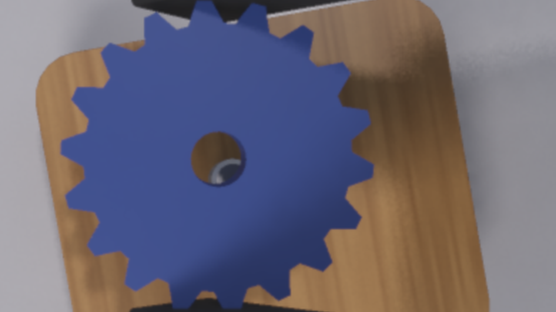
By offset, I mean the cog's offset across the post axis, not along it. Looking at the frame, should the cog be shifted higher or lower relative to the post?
Lower
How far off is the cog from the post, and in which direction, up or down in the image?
3.7 mm up
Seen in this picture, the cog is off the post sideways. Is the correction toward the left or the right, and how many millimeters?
Toward the right, 3.6 mm
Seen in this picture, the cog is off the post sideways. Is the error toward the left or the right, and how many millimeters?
Toward the left, 3.6 mm
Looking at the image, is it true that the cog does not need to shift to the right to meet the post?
No
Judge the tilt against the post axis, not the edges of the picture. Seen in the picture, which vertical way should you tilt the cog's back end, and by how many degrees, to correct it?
Up, 4°
